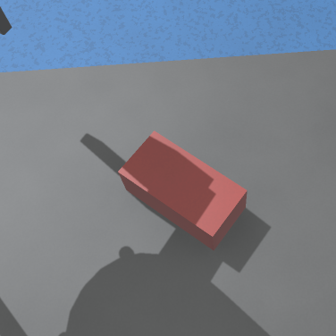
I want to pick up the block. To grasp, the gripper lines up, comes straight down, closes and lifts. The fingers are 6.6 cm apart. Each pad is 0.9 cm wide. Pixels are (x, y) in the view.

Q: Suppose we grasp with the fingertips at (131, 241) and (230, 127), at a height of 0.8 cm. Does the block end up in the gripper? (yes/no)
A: yes
